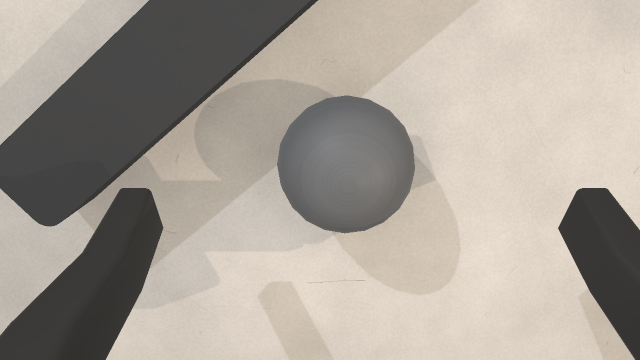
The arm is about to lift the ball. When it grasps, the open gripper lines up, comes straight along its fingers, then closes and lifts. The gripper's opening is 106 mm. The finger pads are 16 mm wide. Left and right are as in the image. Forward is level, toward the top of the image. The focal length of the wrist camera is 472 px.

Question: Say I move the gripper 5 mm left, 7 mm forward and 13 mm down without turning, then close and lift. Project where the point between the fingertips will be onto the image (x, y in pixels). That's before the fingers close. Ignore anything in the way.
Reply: (341, 171)

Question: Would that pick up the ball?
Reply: Yes
